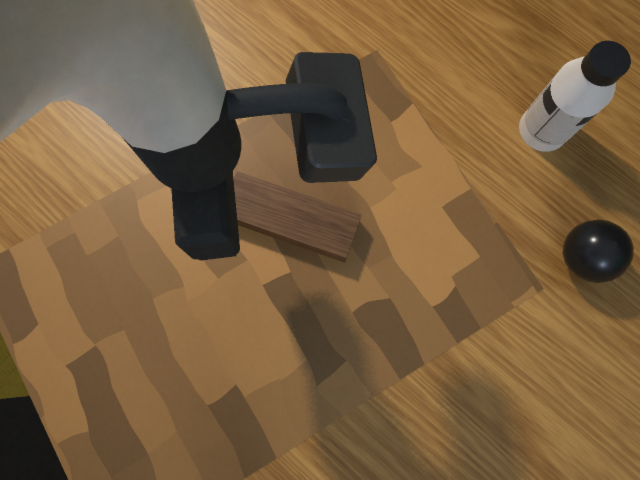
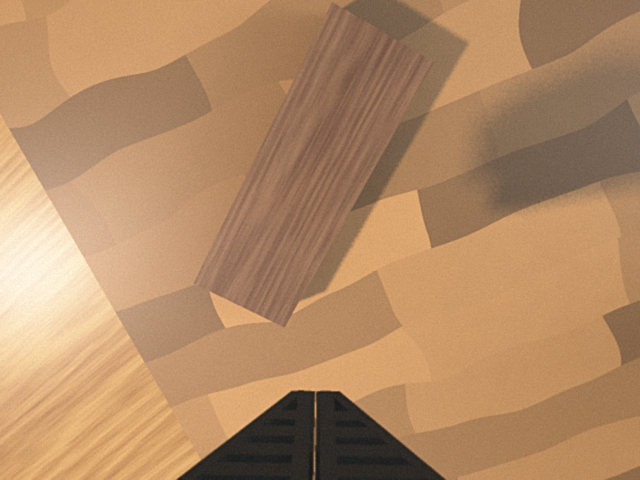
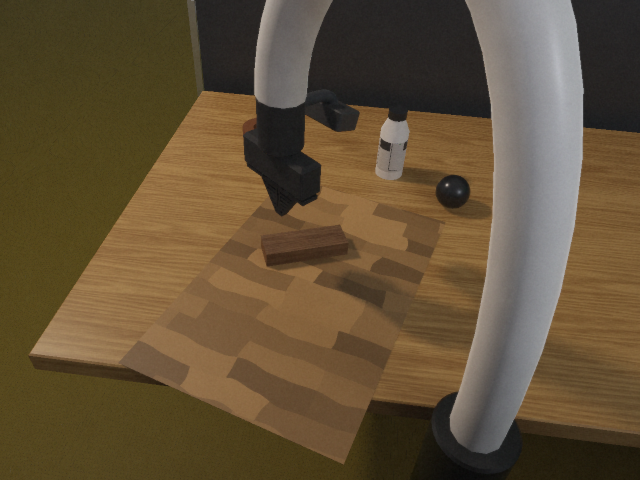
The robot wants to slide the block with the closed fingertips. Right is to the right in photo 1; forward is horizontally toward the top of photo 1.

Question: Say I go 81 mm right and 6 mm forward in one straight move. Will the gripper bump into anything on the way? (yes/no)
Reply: no
